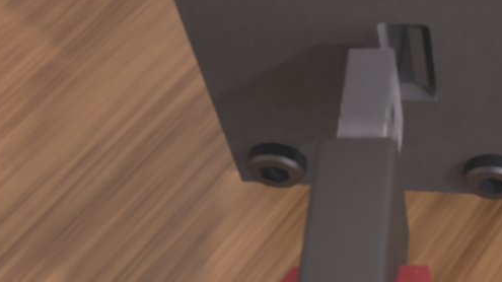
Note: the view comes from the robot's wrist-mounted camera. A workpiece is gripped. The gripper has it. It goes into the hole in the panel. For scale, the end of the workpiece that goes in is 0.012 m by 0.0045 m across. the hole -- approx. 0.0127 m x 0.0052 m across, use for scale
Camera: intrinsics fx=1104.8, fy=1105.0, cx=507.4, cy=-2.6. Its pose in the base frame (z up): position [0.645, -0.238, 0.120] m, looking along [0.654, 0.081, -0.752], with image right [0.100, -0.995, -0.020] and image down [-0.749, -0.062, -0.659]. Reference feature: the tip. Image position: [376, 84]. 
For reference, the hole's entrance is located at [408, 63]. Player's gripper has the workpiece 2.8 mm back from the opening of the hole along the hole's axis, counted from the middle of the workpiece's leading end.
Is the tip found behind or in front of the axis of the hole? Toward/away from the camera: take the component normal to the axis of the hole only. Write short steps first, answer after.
Tip at [376, 84], hole at [408, 63]
Gap along the axis ≈ 2.8 mm
Pushed straight in, it lands at [381, 62]
Its miss has a component of 4.0 px away from the viewer
Scale that way ≈ 5.84 px/mm
Offset = 4.0 / 5.84 = 0.7 mm
Final answer: behind
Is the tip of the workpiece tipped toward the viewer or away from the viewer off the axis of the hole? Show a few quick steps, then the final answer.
Tip at [376, 84]
20 mm back along its center line: [358, 261]
If it were straight, that would be at [342, 264]
The difference has a component of 4.1 px toward the viewer
At about 5.19 px/mm, that's 4.1 / 5.19 = 0.8 mm
Its back end leans asin(0.8 / 20) = 2° that way, so its tip points away from the viewer
Final answer: away
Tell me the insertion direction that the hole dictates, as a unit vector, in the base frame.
[1.00, 0.03, 0.00]
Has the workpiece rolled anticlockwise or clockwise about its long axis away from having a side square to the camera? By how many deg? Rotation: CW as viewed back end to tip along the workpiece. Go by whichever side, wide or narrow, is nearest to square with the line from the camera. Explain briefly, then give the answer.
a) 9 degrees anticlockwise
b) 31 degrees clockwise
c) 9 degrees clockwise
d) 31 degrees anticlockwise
Across its tip, its midline runs from [354, 84] to [399, 84]
Square to the camera, that would run from [354, 82] to [399, 87]
So it's rolled about 9° anticlockwise
Final answer: a
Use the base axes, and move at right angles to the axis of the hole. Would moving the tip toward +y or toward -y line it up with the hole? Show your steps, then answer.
Move to the right ≈ 2.8 mm, along [0.02, -0.98, -0.20]
Move away from the viewer ≈ -0.7 mm, along [-0.01, 0.20, -0.98]
y: 2.8 × -0.98 + -0.7 × 0.2 = -2.9 mm
Final answer: -y
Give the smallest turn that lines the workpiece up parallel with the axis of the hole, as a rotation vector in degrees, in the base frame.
[0, -1, -4]
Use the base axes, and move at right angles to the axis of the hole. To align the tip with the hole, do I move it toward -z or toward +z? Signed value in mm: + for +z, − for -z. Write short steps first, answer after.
Move to the right ≈ 2.8 mm, along [0.02, -0.98, -0.20]
Move away from the viewer ≈ -0.7 mm, along [-0.01, 0.20, -0.98]
z: 2.8 × -0.2 + -0.7 × -0.98 = 0.1 mm
Final answer: 0.1
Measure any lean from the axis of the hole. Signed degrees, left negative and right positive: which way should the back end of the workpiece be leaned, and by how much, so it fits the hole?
-4°
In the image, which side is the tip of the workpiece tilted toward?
Left
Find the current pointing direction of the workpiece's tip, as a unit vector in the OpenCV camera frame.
[0.00, -0.73, 0.68]
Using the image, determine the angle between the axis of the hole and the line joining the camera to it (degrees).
53
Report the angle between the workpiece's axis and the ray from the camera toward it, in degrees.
52
